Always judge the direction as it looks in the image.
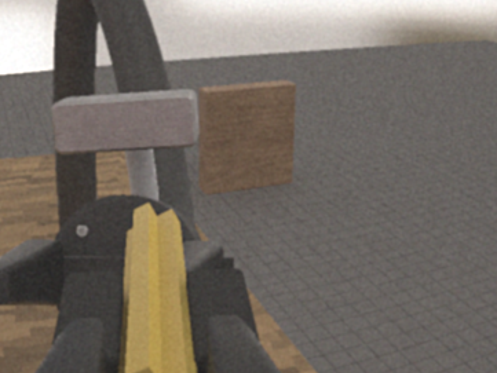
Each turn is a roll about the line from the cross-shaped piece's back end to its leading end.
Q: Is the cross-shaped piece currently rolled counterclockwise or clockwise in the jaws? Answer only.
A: counterclockwise
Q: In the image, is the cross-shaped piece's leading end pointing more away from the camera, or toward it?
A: away
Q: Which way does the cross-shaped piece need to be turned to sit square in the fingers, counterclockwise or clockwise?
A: clockwise
